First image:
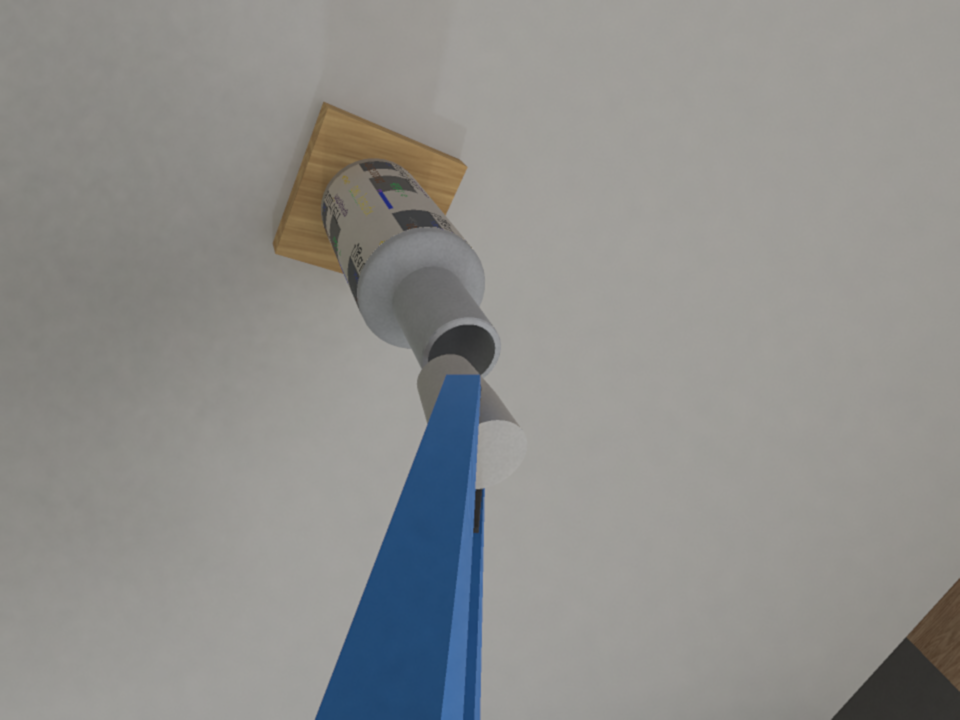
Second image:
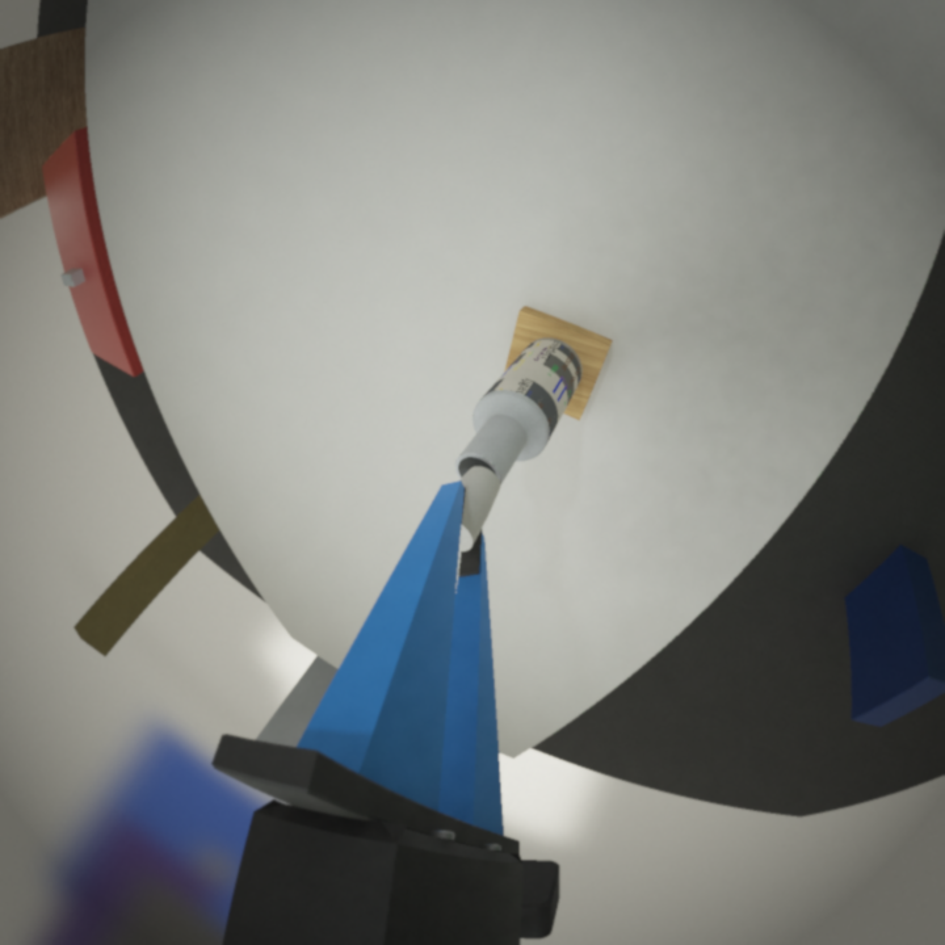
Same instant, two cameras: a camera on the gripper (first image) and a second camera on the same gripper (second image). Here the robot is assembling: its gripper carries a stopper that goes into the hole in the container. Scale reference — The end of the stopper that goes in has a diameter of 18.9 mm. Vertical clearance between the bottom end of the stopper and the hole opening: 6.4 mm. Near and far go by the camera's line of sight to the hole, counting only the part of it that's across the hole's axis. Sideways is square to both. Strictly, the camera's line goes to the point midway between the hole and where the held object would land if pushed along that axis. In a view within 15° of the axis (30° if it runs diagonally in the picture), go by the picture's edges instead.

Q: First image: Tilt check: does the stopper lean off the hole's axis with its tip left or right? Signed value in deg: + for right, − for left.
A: 0
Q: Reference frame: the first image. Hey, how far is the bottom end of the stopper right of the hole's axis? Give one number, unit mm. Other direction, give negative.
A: -7
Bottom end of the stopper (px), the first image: (445, 379)
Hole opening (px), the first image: (462, 355)
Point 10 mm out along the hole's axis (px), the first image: (474, 375)
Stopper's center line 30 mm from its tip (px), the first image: (484, 451)
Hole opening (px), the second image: (477, 474)
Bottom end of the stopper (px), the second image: (483, 480)
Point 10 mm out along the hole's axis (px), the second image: (467, 488)
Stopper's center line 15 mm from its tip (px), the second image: (468, 504)
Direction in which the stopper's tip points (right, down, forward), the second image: [0.43, -0.61, 0.66]
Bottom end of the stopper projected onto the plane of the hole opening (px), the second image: (489, 471)
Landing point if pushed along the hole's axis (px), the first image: (438, 366)
